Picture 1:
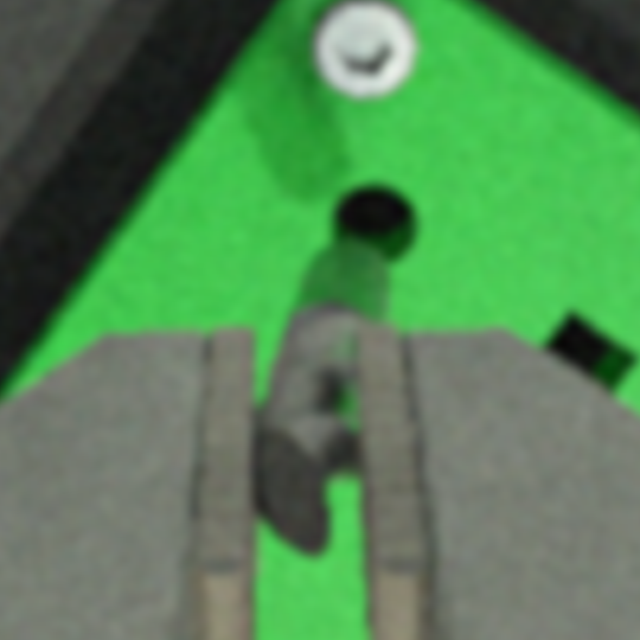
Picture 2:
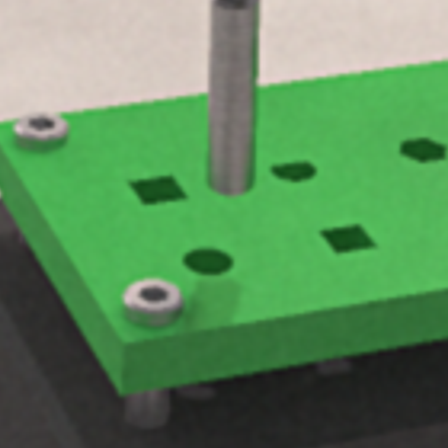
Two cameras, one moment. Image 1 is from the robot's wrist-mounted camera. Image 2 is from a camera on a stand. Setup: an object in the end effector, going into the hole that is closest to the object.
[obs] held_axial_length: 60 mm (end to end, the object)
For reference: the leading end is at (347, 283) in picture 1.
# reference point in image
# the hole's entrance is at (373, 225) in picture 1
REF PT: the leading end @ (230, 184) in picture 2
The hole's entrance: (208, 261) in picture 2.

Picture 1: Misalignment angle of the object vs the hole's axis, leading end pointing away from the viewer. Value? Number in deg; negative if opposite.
8
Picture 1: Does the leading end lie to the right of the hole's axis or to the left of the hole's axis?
left
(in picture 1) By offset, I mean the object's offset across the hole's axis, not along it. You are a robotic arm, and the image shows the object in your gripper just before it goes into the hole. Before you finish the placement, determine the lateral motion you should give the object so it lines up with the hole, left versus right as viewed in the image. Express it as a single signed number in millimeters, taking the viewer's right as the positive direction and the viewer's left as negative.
+2 mm
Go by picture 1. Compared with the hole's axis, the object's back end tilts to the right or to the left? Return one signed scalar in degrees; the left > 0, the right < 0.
2
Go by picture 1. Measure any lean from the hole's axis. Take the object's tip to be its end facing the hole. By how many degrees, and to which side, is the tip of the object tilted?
2° to the right
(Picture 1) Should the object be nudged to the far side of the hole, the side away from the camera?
No
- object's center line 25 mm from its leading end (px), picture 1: (331, 349)
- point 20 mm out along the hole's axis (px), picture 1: (380, 314)
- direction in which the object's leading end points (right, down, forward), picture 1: [0.14, -0.06, 0.99]
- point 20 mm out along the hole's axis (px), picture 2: (218, 112)
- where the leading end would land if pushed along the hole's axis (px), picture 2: (225, 263)
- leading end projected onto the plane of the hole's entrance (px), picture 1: (346, 237)
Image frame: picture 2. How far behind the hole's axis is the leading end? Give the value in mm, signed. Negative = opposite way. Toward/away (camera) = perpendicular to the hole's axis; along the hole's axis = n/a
0
